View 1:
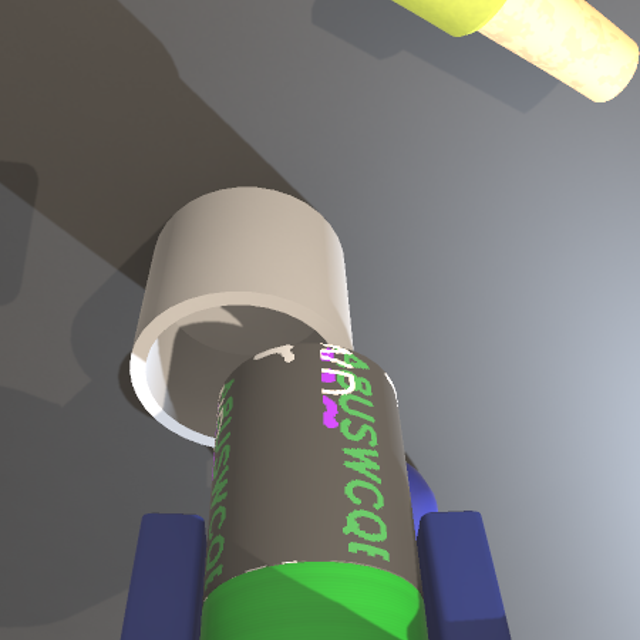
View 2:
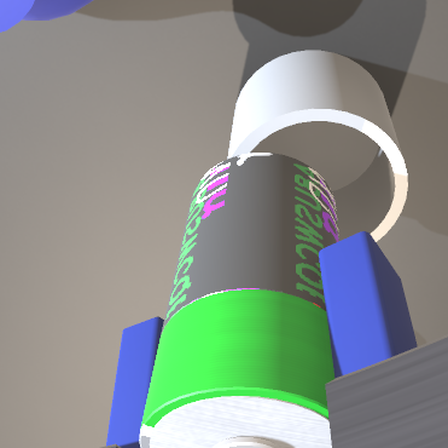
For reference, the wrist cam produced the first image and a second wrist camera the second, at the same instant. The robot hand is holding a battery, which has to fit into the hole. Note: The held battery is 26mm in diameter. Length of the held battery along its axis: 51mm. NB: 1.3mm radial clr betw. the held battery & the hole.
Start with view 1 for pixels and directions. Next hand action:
Move the battery 9.6 mm left and 2.2 mm closer to the camera. Then slide it straight in.
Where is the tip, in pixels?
(307,406)
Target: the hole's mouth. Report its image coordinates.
(242,379)
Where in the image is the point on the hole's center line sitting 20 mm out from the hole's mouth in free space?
(236,489)
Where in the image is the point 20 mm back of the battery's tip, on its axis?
(310,520)
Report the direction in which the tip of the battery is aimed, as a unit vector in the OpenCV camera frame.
[0.00, -0.62, 0.78]
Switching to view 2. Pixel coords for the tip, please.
(262,214)
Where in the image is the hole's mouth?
(316,191)
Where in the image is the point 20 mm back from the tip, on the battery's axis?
(258,290)
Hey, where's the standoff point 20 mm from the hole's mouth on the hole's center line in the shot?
(321,263)
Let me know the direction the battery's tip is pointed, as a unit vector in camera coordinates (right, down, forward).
[0.07, -0.41, 0.91]
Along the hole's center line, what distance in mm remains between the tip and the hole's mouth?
3.2 mm
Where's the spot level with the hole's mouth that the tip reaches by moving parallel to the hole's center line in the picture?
(263,204)
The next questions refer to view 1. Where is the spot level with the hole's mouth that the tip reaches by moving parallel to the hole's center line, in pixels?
(307,390)
